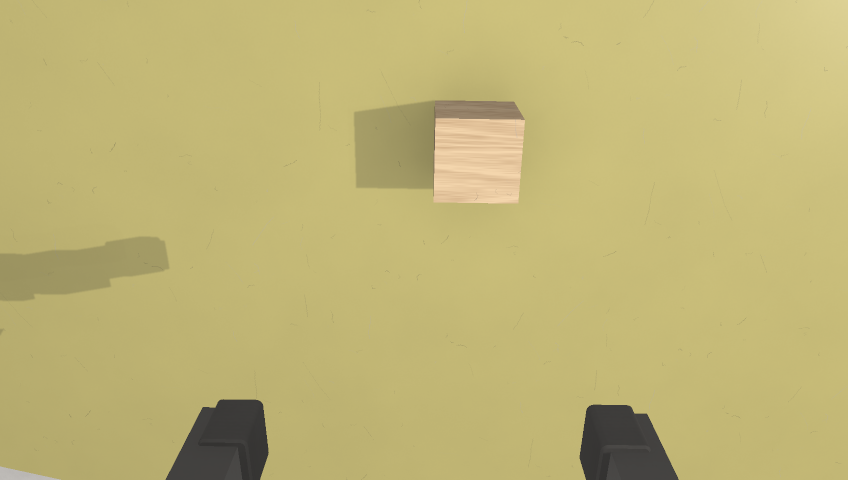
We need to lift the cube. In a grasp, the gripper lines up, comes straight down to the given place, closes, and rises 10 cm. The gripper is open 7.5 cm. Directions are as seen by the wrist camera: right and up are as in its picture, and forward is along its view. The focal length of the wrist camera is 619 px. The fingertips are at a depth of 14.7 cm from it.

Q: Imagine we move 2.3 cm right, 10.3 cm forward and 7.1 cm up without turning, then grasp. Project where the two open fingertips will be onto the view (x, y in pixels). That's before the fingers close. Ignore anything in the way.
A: (388, 174) and (574, 176)

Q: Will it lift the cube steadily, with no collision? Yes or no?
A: No

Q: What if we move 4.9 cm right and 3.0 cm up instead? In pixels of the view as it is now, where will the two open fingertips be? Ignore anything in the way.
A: (472, 301) and (789, 305)

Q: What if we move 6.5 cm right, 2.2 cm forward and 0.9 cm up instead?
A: (524, 369) and (800, 373)
